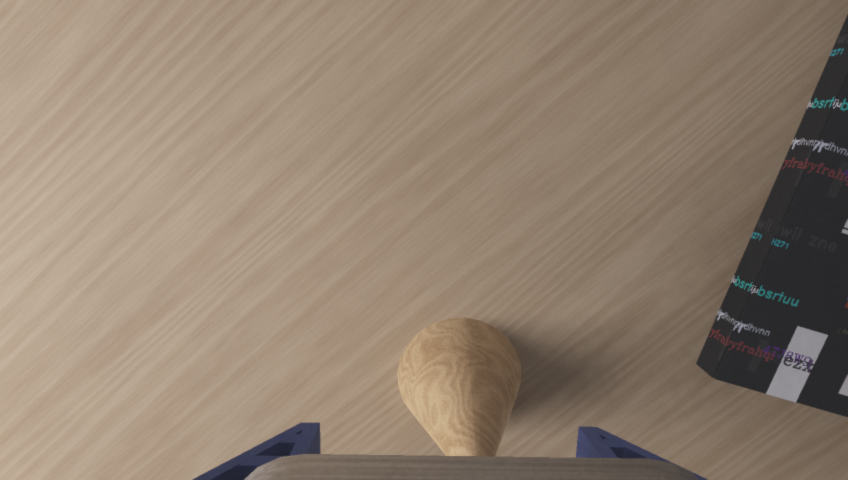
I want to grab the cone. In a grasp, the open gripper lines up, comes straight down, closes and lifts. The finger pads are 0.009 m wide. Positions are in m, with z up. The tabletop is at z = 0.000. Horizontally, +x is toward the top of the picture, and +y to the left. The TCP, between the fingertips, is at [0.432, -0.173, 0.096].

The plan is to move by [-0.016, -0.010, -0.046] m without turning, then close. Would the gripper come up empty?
Yes.
